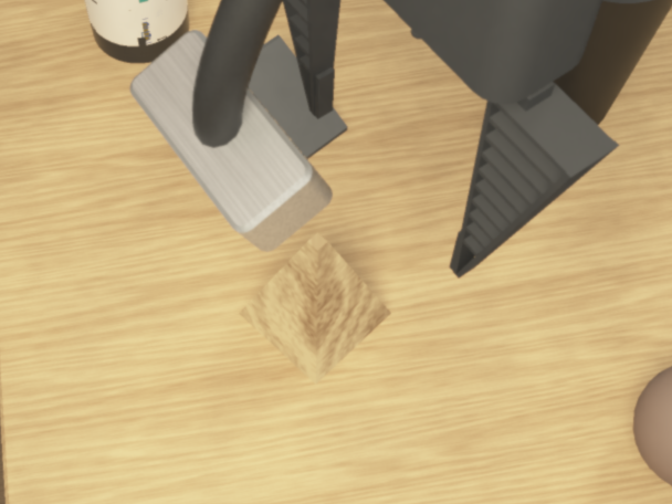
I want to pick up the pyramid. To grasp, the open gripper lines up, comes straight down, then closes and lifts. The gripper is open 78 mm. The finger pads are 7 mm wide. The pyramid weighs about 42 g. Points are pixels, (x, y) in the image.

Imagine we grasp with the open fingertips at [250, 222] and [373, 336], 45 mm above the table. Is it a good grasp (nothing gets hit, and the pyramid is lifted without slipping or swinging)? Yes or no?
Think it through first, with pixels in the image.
Way in: clear.
The fingers overlap it by 24 mm from their tips.
Width at the pads: 20 mm
Once gripped, the pads press on it about 20° from head-on.
Weight: about 42 g
Center of mass: [315, 294], 5 mm horizontally from the middle of where it's gripped
The pads can hold that.
Answer: Yes
